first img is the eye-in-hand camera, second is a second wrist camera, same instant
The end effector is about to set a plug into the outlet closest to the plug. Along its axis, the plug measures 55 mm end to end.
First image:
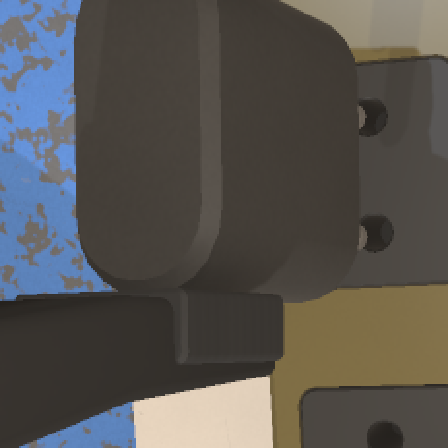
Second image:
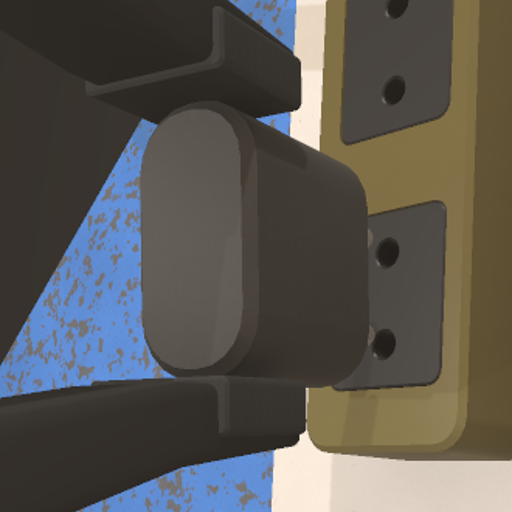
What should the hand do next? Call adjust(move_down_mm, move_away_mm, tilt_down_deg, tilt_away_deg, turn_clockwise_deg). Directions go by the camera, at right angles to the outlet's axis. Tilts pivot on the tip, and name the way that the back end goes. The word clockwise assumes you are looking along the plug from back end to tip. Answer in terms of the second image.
adjust(1.0, 0.6, -1, 15, 0)

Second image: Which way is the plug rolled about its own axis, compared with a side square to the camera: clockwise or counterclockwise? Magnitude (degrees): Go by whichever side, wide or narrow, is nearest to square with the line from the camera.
counterclockwise, 18 degrees
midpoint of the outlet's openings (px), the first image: (371, 174)
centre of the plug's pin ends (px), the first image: (355, 178)
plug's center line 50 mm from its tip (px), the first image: (160, 125)
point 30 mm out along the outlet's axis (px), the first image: (321, 165)
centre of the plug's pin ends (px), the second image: (365, 287)
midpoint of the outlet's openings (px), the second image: (385, 298)
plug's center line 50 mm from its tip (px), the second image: (209, 244)
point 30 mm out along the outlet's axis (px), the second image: (278, 266)
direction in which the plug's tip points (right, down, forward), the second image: [0.44, 0.00, 0.90]
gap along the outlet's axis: 7.3 mm
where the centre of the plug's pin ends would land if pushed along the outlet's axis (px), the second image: (388, 294)
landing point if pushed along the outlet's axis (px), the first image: (366, 179)
